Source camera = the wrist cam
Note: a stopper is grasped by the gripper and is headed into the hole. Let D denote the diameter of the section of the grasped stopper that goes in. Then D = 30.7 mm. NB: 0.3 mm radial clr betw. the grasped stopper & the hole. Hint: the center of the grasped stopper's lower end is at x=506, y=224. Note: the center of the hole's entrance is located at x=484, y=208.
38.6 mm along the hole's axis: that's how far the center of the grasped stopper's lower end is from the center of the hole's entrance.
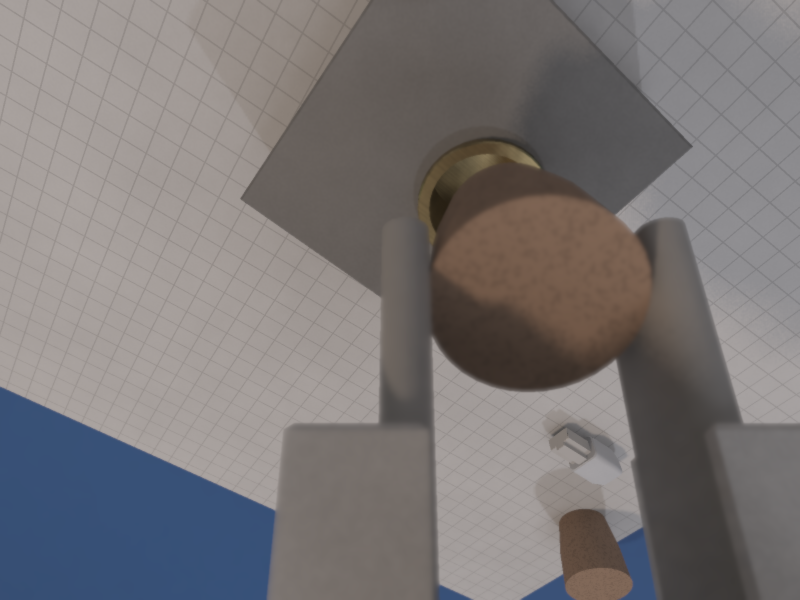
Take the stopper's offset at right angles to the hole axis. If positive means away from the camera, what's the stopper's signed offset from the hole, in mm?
-11.7 mm
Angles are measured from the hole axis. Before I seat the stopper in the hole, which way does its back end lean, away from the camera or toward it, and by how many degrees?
Toward the camera, by 4 degrees.
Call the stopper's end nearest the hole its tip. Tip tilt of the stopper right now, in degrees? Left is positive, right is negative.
+2°
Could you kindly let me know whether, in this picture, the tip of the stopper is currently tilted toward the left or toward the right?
The tip is tilted toward the left.
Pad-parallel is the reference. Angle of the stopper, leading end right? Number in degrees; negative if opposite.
+4
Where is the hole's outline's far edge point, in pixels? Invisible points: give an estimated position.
x=494, y=255
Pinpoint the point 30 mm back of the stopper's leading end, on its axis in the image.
x=530, y=288
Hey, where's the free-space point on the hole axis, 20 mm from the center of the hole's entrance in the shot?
x=489, y=239
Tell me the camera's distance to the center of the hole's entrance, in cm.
15.0 cm
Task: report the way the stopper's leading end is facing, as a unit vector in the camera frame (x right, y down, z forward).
[0.06, -0.46, 0.88]
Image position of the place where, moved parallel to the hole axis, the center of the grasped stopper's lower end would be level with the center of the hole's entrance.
x=491, y=165
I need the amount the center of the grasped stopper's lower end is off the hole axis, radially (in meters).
0.0125 m
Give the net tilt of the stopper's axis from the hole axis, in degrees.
5°
